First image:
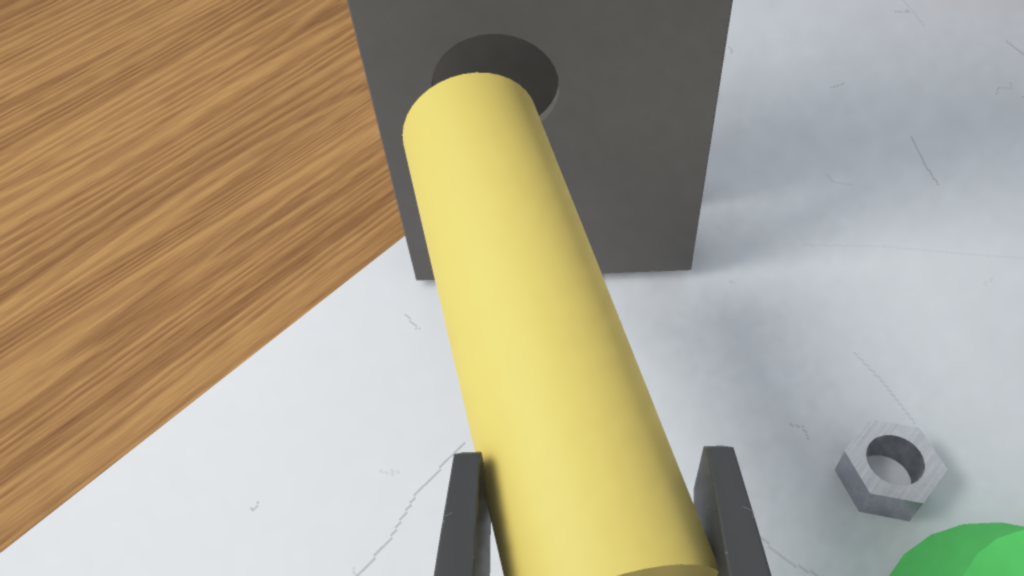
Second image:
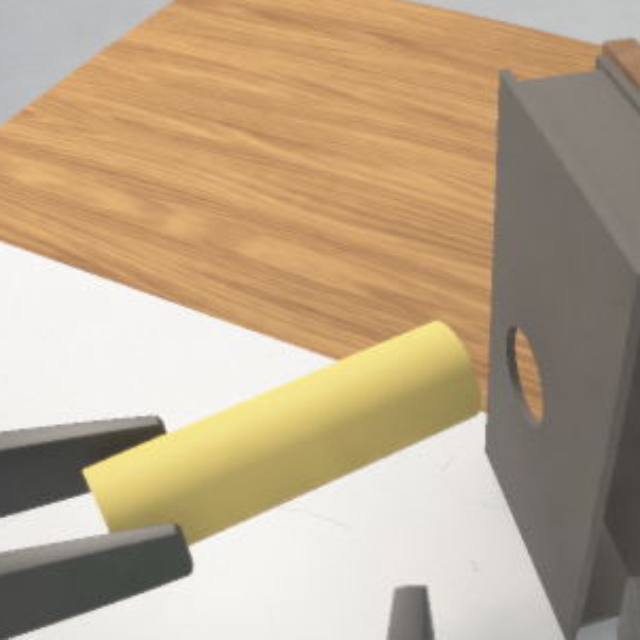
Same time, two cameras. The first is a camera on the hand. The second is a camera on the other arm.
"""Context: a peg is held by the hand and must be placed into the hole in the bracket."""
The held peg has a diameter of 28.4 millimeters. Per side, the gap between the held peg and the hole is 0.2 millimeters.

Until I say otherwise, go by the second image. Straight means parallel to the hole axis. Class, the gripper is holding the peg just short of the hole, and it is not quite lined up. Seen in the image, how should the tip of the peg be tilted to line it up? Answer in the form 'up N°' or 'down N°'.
down 10°
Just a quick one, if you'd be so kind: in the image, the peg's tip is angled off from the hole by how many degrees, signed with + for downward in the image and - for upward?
-10°
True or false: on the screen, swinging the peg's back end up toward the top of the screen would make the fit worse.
False
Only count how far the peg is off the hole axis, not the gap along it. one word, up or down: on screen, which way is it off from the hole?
up
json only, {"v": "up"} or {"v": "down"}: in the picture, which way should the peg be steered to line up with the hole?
{"v": "down"}
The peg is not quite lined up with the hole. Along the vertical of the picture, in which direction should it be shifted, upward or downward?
Downward
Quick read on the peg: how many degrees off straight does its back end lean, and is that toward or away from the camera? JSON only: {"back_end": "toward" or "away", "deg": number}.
{"back_end": "toward", "deg": 9}
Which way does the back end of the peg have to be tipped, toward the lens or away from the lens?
Away from the lens
